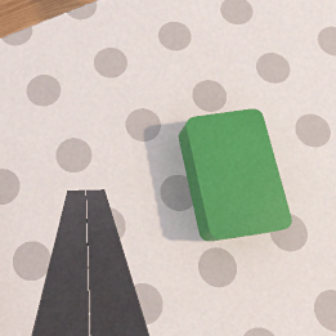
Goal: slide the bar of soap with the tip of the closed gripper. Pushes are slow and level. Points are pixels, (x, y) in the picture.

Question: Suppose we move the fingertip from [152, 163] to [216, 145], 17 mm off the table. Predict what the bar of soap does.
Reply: It slides, and turns clockwise by about 20° (seen from above).
